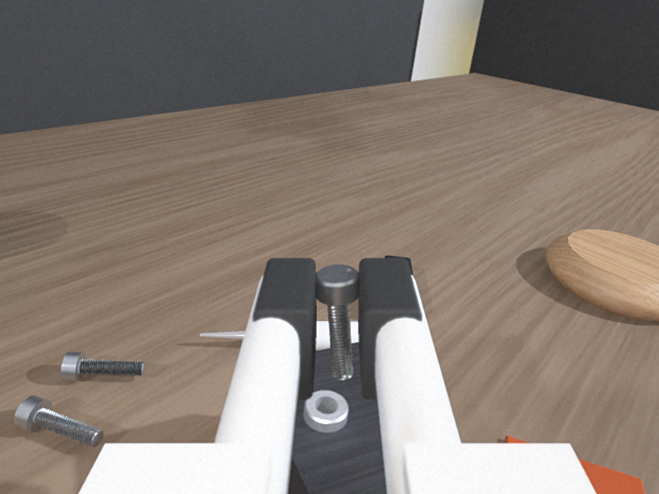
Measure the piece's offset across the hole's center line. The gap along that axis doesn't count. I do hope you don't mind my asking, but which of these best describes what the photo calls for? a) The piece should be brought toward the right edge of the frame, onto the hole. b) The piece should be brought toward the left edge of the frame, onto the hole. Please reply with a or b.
b
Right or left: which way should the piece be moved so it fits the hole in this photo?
left
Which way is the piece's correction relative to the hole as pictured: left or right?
Left
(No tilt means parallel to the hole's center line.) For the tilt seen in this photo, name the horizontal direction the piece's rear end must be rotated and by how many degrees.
Right, 9°
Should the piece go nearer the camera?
No
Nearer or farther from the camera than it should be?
nearer
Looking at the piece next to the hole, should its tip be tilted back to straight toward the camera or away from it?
Its tip should be tilted back away from the camera.
